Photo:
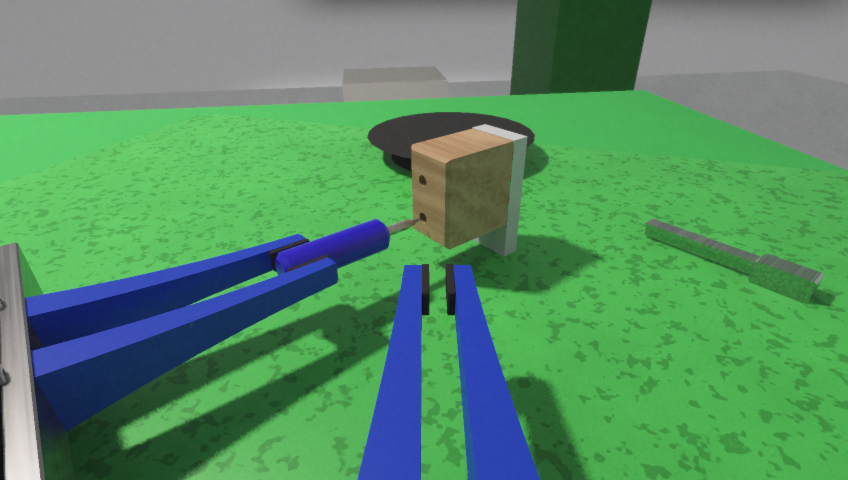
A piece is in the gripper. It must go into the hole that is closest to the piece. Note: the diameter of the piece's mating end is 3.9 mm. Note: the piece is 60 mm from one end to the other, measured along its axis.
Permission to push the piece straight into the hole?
Yes. It's lined up and straight, so slide it straight in.
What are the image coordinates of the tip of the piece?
(419,219)
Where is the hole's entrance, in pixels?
(423,218)
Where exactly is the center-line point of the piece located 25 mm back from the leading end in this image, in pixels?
(367,239)
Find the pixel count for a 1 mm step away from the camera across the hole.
1.4
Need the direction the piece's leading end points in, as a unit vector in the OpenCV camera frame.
[0.77, -0.32, 0.55]
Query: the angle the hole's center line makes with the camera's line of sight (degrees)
56°
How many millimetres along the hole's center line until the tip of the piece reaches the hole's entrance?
2.1 mm
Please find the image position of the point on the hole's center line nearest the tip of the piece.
(418,219)
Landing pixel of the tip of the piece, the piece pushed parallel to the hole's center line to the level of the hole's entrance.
(423,218)
